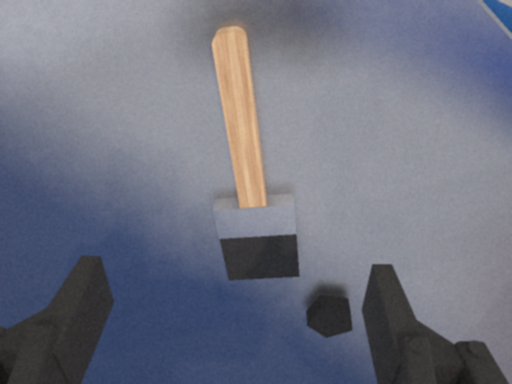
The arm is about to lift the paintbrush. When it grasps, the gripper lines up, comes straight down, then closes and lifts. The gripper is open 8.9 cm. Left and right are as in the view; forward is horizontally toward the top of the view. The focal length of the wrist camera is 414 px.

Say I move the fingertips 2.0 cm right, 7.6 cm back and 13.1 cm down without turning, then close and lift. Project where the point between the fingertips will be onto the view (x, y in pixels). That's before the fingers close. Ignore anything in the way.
[281, 216]

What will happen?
A finger hits the paintbrush on the way in.

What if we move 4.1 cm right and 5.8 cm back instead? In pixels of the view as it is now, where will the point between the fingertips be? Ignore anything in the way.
[337, 380]

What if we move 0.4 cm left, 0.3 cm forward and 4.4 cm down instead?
[234, 200]

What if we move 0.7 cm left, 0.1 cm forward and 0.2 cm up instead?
[215, 284]

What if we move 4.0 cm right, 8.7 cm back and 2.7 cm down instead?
[321, 361]
